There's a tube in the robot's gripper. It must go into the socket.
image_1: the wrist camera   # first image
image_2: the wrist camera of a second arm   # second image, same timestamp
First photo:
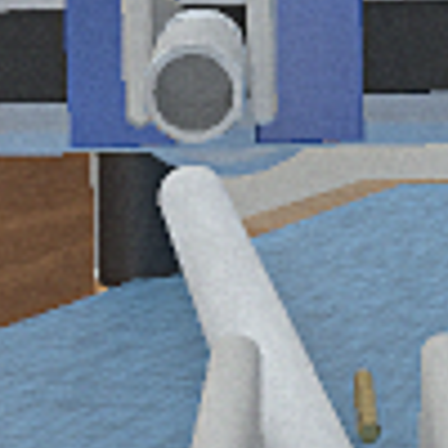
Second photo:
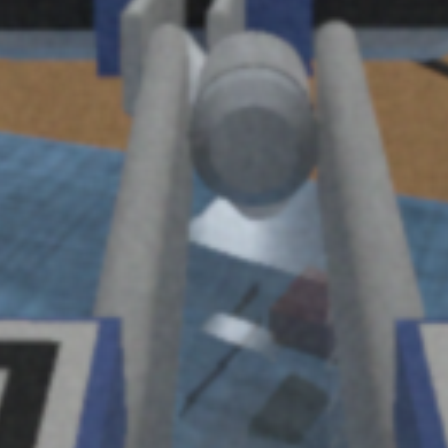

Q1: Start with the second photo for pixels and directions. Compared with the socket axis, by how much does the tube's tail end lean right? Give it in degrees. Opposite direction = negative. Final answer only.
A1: -10

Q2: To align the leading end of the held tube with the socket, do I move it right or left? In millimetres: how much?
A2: left, 0.5 mm

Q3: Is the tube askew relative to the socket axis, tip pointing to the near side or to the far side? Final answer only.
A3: near side

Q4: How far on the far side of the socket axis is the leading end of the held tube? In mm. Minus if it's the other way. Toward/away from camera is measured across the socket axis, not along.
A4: +11.7

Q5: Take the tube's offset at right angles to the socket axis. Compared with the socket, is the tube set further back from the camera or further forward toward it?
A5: Further back
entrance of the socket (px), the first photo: [193, 93]
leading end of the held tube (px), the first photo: [191, 196]
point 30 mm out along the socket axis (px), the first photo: [179, 165]
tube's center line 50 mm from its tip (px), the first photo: [269, 383]
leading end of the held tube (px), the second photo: [260, 187]
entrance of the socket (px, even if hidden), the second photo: [252, 84]
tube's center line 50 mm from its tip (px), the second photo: [201, 91]
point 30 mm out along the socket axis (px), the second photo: [251, 31]
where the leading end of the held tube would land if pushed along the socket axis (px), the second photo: [260, 189]
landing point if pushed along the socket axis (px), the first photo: [192, 194]
